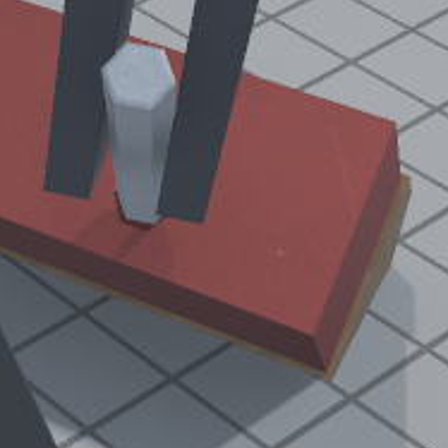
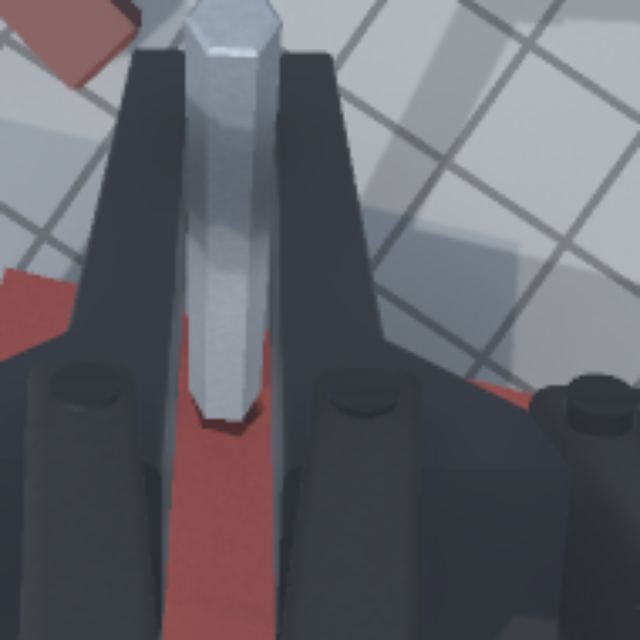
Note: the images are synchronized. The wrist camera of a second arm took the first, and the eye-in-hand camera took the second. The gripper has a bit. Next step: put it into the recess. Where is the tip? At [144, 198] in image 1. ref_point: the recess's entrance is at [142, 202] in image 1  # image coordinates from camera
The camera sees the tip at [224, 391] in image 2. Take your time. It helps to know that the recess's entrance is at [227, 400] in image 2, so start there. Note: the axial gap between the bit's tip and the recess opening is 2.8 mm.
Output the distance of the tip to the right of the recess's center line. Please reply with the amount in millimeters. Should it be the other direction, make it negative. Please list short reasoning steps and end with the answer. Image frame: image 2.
Tip at [224, 391], recess at [227, 400]
Gap along the axis ≈ 2.8 mm
Pushed straight in, it lands at [221, 400]
Its miss has a component of 5.9 px to the left
Scale that way ≈ 9.23 px/mm
Offset = 5.9 / 9.23 = 0.6 mm
So: -0.6

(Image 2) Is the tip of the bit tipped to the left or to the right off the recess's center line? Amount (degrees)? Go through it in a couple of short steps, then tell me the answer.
Tip at [224, 391]
50 mm back along its center line: [229, 164]
If it were straight, that would be at [302, 180]
The difference has a component of 73.8 px to the left
At about 11.45 px/mm, that's 73.8 / 11.45 = 6.4 mm
Its back end leans asin(6.4 / 50) = 7° that way, so its tip points to the right
So: 7 deg right

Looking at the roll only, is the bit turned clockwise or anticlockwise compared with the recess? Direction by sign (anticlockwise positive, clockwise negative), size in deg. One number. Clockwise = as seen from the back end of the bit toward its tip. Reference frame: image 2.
10
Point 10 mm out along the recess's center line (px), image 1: [132, 186]
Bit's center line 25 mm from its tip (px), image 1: [143, 164]
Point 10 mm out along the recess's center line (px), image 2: [240, 365]
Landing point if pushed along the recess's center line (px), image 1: [147, 203]

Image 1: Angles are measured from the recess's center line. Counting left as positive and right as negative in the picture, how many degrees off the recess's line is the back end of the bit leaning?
-7°
